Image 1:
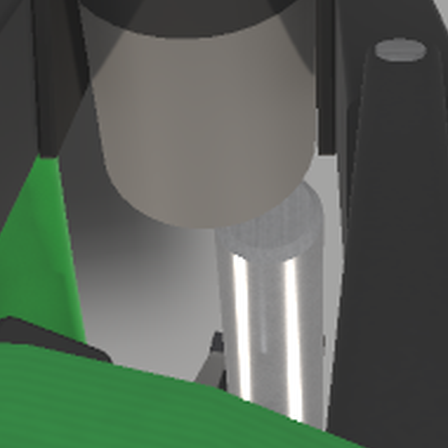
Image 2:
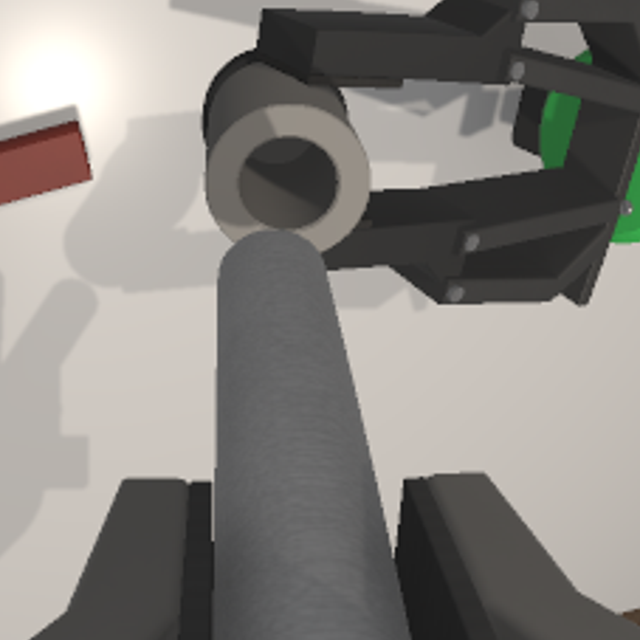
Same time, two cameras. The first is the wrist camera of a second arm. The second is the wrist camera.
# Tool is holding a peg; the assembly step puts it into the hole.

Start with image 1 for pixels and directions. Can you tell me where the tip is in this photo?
[268, 209]
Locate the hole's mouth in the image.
[210, 140]
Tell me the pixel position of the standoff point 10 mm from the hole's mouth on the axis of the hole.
[213, 182]
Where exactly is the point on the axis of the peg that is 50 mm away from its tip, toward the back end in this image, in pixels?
[274, 373]
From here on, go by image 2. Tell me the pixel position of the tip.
[271, 274]
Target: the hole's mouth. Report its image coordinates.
[288, 185]
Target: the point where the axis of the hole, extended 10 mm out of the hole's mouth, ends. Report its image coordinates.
[292, 206]
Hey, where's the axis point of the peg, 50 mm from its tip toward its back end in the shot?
[294, 481]
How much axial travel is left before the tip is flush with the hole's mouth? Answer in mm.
21.2 mm
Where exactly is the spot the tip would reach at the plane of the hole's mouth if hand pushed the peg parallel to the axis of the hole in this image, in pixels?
[265, 222]
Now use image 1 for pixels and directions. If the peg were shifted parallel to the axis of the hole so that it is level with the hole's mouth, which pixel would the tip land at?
[264, 123]
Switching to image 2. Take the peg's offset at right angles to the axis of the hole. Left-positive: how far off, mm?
5.3 mm
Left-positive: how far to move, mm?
-5.3 mm
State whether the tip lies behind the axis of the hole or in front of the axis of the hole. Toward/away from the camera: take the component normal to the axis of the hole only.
Behind
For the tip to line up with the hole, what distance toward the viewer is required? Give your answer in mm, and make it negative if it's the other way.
+6.7
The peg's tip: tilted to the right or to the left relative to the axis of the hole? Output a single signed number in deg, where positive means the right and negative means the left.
0
